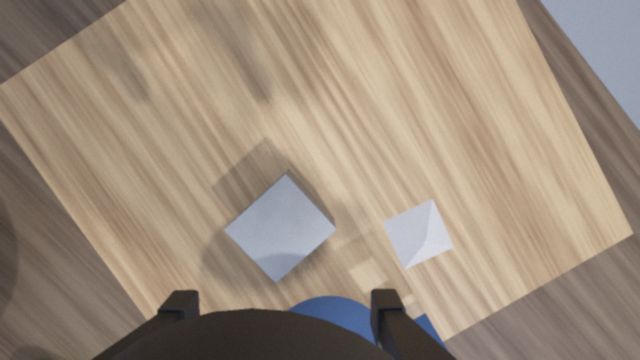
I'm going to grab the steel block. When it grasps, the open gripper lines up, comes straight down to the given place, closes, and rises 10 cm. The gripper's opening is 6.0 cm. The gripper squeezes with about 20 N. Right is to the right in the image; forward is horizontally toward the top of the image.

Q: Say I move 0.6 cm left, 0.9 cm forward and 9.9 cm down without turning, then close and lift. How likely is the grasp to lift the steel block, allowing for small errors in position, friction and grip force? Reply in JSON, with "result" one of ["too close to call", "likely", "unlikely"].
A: {"result": "unlikely"}

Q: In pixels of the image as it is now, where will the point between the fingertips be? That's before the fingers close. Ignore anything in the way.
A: (287, 216)

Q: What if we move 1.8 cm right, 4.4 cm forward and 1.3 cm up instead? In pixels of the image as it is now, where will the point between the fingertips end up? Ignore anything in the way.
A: (338, 191)

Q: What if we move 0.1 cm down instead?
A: (285, 306)
